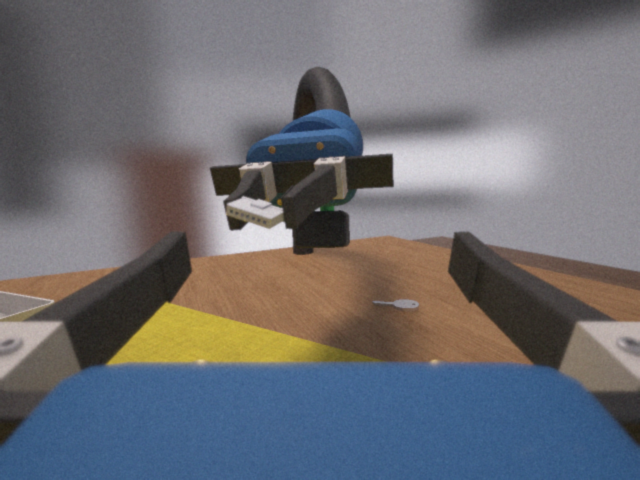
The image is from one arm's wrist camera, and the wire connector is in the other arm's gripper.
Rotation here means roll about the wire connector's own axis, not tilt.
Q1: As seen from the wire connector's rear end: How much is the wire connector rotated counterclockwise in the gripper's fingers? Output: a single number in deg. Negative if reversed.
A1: 17
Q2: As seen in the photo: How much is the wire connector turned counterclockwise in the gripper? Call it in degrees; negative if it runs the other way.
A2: -17
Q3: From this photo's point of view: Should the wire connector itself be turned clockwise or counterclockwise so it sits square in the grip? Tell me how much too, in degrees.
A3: 17° counterclockwise
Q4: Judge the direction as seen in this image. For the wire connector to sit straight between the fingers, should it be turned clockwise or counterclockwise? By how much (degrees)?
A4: 17° counterclockwise
